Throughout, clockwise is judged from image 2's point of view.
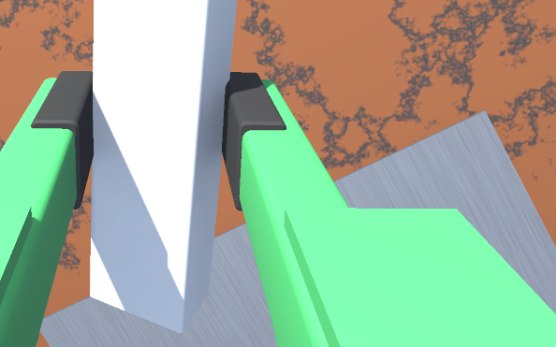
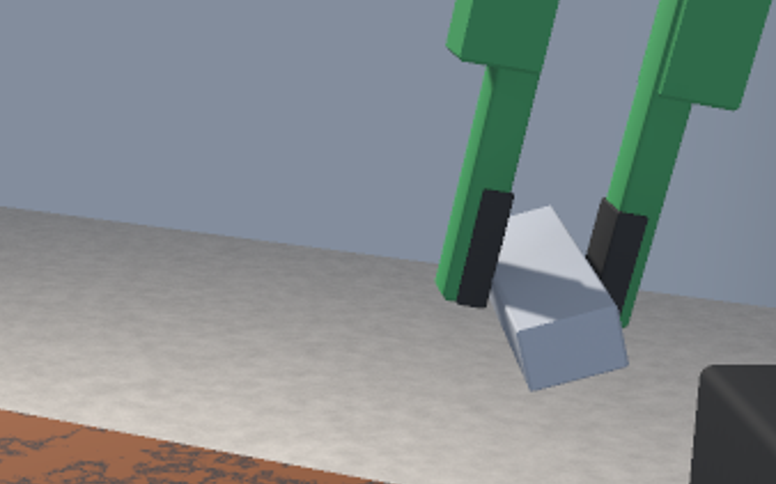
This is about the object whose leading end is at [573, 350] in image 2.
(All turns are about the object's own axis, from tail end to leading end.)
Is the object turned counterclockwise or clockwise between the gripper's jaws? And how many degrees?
27° counterclockwise

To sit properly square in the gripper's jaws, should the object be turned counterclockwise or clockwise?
Clockwise

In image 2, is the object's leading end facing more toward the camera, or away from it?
Toward
